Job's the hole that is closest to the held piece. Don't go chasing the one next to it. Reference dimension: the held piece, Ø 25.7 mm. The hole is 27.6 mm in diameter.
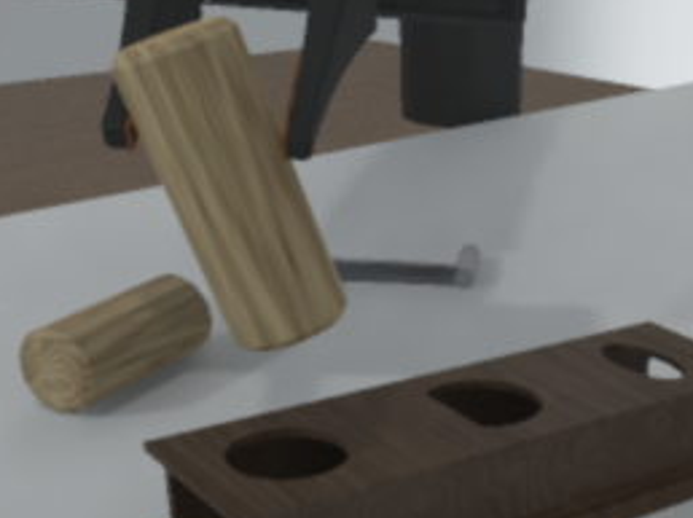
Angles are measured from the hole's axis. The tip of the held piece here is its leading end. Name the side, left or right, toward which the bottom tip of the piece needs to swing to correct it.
left

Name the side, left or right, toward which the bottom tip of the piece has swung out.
right

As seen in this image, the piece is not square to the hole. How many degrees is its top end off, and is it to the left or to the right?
19 degrees, to the left

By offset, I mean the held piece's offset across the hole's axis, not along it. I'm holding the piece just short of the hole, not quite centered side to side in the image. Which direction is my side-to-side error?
Rightward.
